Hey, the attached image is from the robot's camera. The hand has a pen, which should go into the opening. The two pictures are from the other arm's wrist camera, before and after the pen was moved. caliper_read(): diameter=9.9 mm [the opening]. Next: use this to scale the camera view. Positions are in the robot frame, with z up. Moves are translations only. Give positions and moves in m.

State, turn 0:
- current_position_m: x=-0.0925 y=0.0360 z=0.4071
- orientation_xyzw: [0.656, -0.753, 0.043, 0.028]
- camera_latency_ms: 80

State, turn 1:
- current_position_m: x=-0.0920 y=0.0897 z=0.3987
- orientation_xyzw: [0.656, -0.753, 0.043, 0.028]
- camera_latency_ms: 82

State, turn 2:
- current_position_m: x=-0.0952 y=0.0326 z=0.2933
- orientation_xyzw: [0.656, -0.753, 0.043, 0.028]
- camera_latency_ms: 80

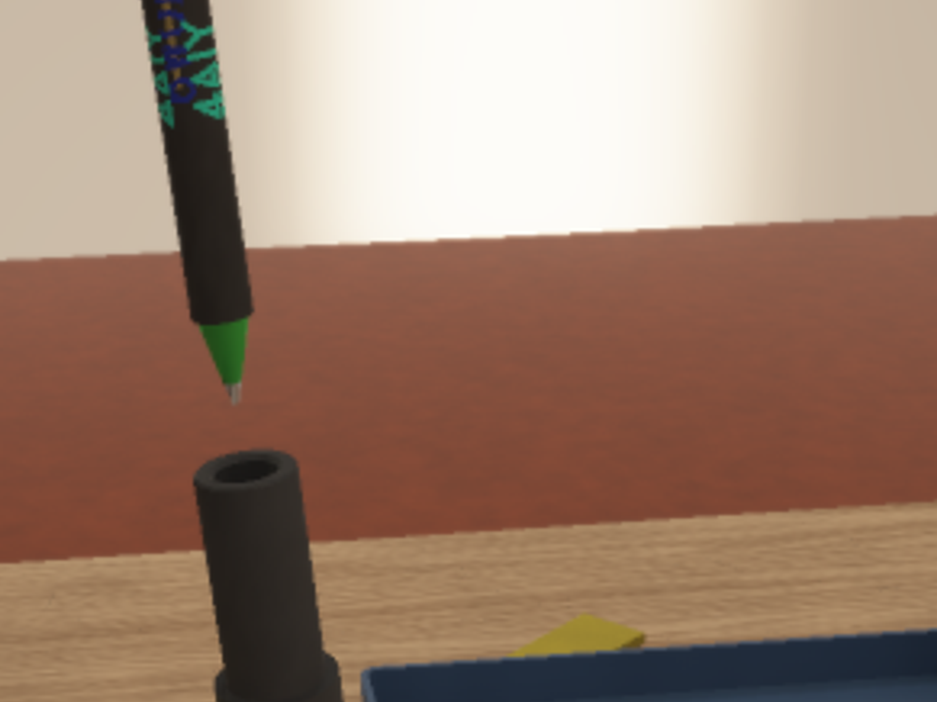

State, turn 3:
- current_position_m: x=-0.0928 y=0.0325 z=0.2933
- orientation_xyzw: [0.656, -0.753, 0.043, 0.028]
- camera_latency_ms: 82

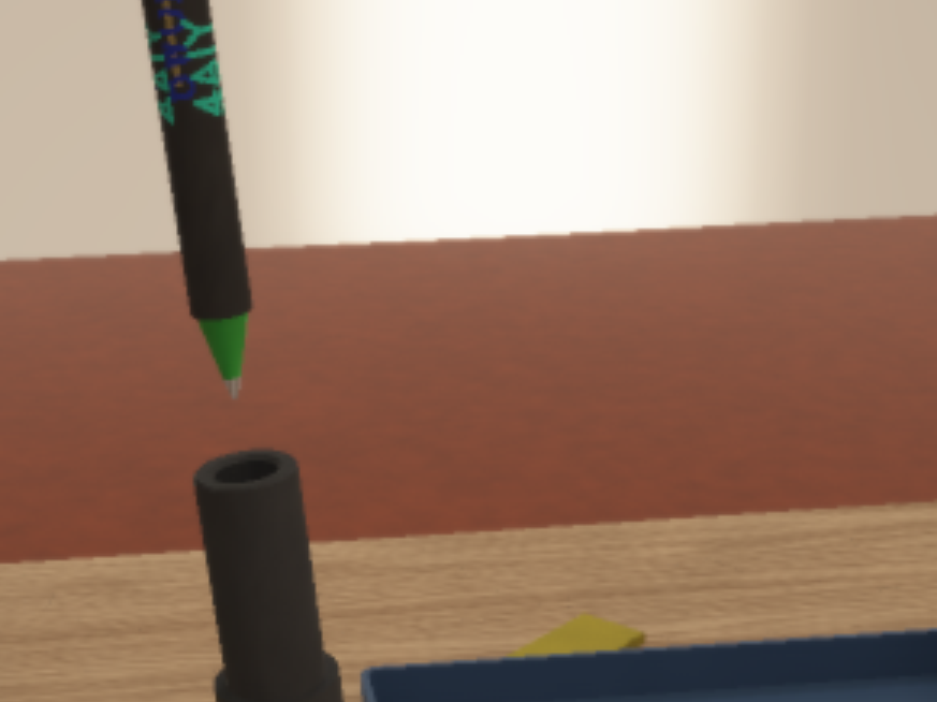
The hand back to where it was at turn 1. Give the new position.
x=-0.0920 y=0.0897 z=0.3987
